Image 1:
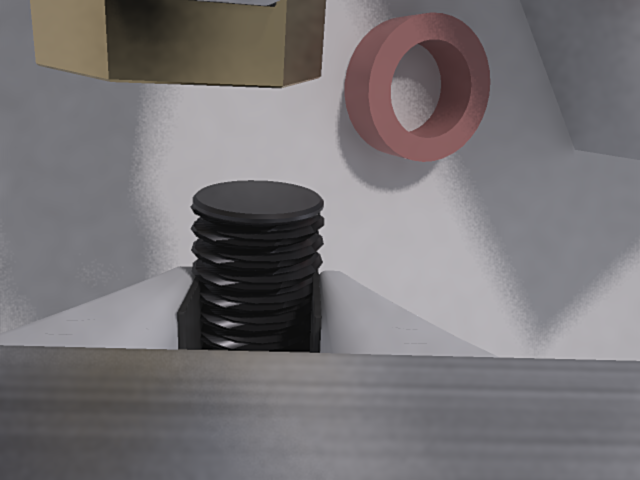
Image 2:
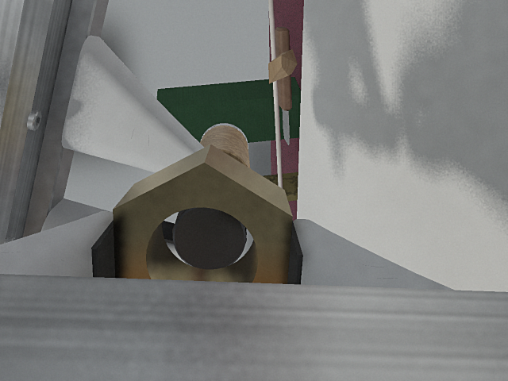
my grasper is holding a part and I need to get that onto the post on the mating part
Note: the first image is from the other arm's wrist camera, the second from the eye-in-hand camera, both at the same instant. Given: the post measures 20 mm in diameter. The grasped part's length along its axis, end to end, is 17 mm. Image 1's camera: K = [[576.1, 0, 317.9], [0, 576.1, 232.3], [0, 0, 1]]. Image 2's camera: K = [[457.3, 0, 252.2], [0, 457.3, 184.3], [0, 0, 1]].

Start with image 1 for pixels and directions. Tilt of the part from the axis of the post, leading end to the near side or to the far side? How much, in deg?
far side, 1 degree

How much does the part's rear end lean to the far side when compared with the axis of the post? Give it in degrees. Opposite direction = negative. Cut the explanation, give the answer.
-1

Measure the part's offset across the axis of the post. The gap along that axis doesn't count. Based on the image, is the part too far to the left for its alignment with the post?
Yes

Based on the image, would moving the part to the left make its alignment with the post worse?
Yes
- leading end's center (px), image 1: (188, 72)
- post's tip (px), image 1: (259, 195)
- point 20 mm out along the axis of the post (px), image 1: (262, 52)
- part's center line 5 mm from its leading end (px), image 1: (188, 33)
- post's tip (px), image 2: (209, 238)
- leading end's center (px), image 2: (208, 226)
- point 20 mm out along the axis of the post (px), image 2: (203, 273)
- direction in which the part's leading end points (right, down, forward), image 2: [-0.02, -0.27, 0.96]
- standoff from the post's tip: 17.0 mm
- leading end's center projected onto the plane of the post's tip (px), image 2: (213, 203)
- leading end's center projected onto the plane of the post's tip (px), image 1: (190, 195)
